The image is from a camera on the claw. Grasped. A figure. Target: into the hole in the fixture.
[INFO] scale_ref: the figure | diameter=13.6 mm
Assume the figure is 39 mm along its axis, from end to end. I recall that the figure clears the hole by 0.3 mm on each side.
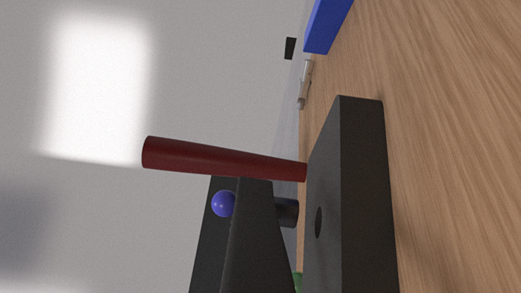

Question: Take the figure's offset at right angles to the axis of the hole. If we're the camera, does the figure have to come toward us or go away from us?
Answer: toward us
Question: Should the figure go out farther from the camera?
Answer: No
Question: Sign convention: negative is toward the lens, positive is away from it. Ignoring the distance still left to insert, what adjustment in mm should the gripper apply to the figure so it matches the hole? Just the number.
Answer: -4.3
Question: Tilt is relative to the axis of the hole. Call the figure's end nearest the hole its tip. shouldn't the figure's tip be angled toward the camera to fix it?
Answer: yes
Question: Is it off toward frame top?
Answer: Yes
